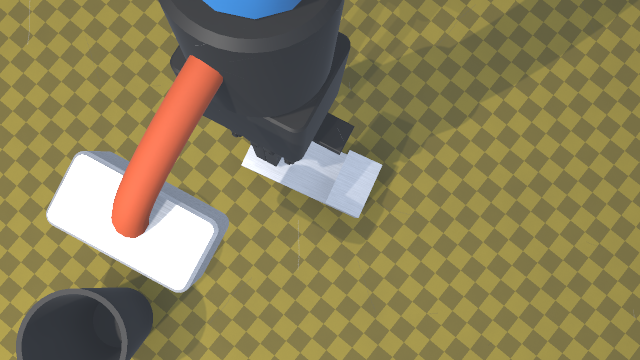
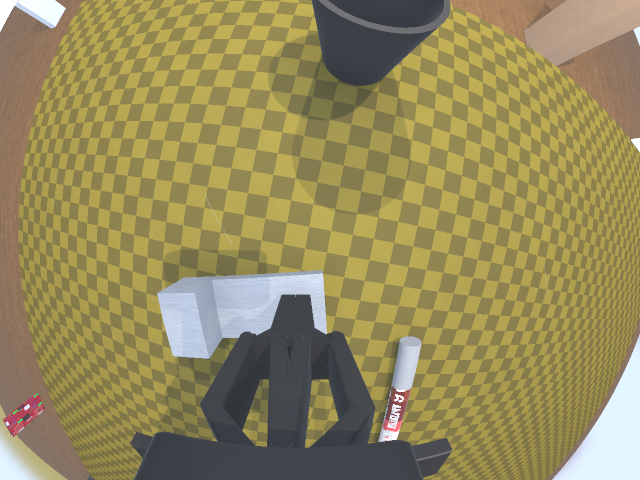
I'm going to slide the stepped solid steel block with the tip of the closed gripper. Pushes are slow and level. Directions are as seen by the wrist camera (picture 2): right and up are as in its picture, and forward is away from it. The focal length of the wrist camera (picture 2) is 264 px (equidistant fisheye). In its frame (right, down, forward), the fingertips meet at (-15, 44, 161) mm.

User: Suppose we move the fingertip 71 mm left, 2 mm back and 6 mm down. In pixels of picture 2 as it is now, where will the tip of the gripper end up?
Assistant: (192, 314)

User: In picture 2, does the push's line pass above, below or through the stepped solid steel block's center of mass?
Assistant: Through it

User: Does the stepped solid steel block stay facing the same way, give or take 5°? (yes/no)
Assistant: yes
